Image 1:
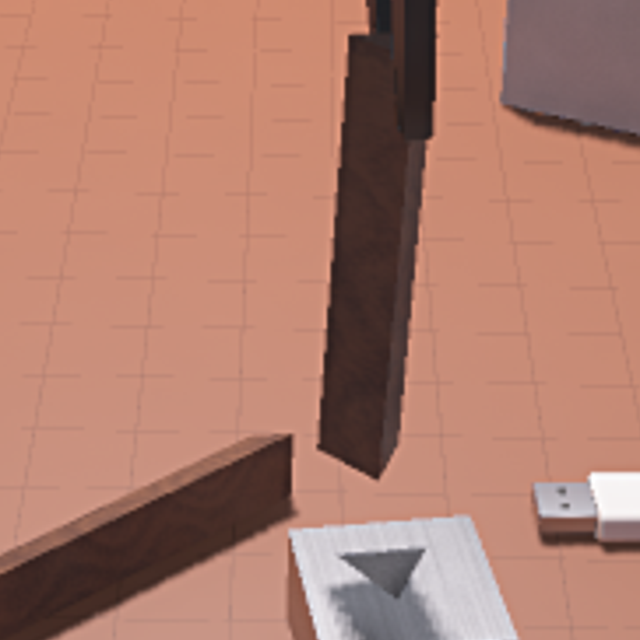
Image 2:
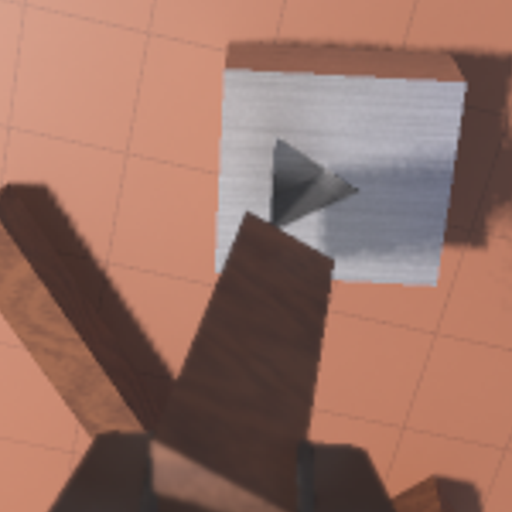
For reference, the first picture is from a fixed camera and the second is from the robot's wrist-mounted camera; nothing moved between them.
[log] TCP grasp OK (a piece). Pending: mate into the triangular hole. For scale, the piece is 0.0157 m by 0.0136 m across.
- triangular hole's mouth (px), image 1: [386, 566]
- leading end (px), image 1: [364, 458]
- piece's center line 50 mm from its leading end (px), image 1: [386, 205]
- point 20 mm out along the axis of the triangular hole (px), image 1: [391, 478]
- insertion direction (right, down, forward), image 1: [-0.02, 0.85, 0.53]
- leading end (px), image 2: [276, 259]
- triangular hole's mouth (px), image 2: [301, 188]
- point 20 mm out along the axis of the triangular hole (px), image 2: [304, 230]
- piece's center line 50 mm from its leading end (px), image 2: [238, 390]
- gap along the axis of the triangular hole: 22.3 mm
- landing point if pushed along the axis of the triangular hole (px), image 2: [276, 211]
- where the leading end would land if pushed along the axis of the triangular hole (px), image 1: [360, 555]
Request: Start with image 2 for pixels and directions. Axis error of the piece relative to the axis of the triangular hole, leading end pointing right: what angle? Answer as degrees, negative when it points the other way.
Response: 5
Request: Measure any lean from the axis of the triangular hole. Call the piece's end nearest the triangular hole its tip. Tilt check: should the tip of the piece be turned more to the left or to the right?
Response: left
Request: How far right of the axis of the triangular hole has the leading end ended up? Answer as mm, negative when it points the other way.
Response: -4.4
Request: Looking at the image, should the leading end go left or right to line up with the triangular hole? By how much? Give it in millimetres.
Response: right, 4.4 mm
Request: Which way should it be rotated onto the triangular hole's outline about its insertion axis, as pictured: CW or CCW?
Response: CW
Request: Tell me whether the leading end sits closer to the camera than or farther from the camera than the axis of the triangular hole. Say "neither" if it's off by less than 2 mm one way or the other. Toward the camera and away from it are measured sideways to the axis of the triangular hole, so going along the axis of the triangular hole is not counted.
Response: farther
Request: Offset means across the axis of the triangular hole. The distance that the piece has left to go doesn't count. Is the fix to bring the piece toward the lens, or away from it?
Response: Toward the lens, 3.8 mm.
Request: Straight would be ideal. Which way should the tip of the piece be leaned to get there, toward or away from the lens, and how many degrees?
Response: Toward the lens, 4°
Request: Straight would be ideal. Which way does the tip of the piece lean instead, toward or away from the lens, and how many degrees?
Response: Away from the lens, 4°
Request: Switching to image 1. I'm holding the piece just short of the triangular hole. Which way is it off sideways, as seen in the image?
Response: Left.
